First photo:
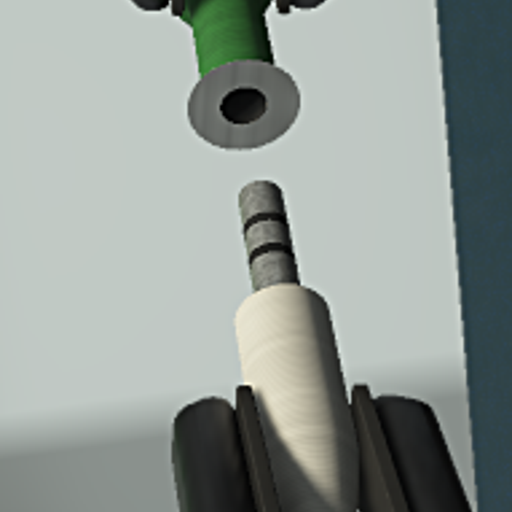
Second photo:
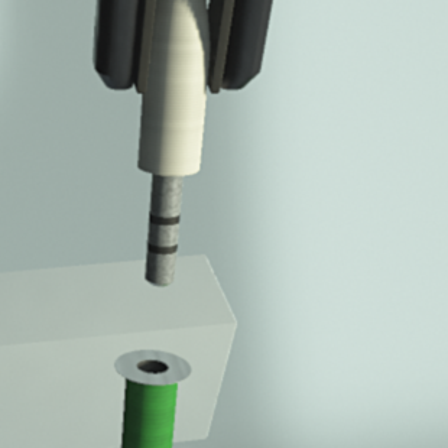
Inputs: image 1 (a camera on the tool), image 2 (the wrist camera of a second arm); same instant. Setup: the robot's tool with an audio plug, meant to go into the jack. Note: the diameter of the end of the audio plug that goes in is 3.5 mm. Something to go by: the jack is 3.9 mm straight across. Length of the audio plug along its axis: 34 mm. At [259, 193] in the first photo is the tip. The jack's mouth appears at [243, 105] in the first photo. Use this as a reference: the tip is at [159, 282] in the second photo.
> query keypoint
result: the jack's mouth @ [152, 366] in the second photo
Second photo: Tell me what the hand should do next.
It's lined up and straight, so push it straight in.

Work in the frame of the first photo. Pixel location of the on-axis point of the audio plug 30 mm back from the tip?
[313, 490]

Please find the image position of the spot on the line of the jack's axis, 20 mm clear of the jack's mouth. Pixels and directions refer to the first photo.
[273, 270]

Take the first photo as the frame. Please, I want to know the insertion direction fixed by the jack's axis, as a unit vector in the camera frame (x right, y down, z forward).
[0.00, -0.64, 0.77]

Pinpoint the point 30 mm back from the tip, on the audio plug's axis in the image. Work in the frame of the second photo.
[179, 19]

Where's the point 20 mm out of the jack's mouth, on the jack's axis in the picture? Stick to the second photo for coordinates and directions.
[164, 211]

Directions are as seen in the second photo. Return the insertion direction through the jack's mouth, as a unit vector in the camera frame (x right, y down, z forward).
[0.00, 0.91, 0.41]

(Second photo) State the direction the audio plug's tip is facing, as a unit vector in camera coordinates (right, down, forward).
[0.00, 0.91, 0.41]

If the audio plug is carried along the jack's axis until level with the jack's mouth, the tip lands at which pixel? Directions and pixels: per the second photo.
[152, 366]

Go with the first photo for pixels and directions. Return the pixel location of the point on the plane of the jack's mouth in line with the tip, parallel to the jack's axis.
[243, 105]
